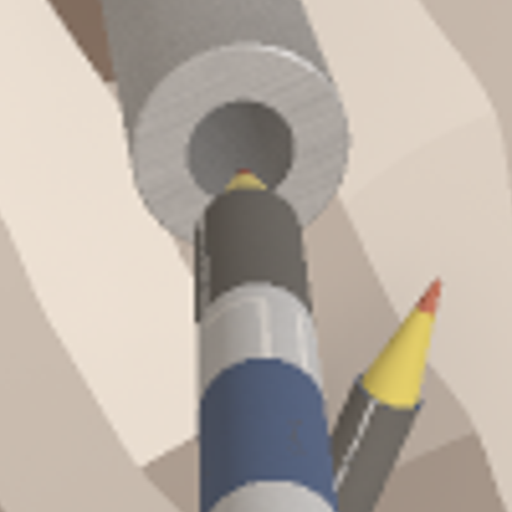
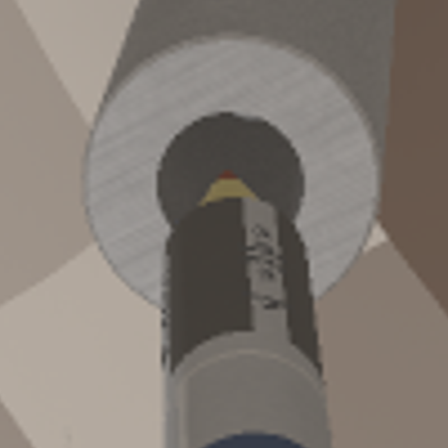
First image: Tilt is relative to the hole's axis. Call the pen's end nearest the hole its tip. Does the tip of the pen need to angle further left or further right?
Further left
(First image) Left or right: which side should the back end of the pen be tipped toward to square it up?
Right
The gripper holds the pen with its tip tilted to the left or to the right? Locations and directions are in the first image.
The tip is tilted to the right.
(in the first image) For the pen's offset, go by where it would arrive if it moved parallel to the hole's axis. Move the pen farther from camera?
No
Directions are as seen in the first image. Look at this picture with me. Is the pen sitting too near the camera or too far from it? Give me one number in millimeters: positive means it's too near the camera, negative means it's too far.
-1.3 mm
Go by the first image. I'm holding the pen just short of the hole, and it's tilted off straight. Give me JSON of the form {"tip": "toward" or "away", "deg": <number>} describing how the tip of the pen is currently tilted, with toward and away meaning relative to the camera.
{"tip": "away", "deg": 5}
